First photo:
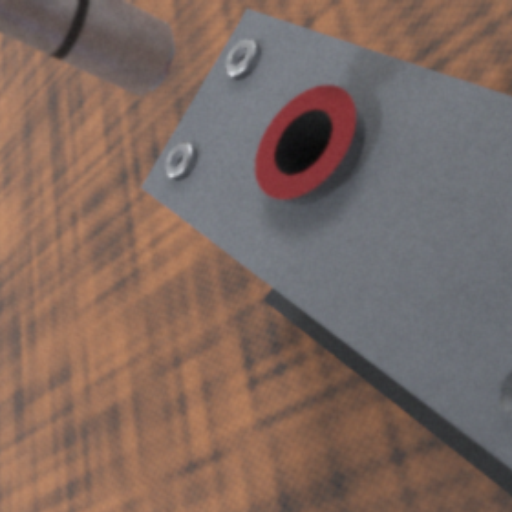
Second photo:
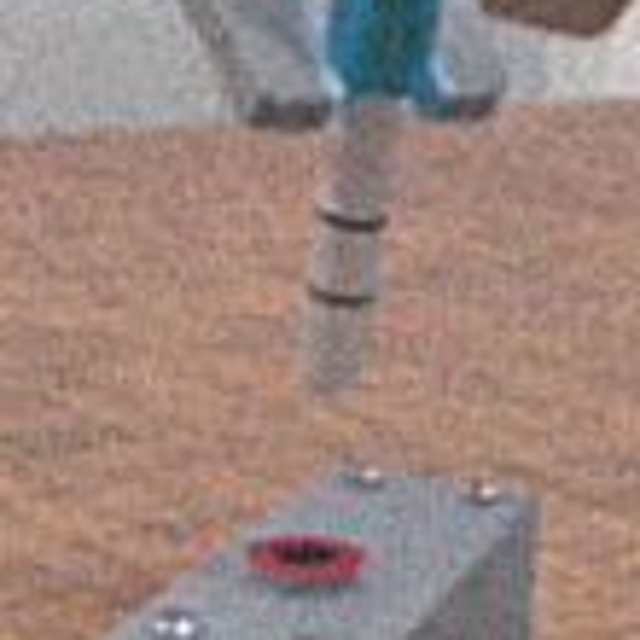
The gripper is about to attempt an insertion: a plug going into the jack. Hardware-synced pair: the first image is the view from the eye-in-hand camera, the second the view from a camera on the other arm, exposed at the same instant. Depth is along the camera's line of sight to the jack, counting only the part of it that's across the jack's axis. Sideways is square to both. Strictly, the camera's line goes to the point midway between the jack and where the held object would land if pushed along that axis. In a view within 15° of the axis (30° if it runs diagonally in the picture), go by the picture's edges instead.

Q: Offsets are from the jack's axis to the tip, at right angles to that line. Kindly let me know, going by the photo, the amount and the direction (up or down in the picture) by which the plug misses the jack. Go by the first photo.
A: Down, 2 mm

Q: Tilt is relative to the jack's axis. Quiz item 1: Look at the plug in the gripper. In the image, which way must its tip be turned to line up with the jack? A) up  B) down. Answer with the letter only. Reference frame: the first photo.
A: B

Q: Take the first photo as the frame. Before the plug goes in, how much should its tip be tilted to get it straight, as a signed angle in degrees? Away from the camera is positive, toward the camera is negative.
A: +7°

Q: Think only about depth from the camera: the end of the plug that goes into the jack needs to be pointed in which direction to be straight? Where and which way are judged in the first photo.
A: Away from the camera

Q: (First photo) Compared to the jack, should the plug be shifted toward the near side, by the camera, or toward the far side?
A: Toward the near side, 1 mm.

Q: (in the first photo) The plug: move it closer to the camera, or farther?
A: Closer

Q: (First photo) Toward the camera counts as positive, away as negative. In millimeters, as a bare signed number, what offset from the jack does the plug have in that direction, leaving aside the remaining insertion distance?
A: -1
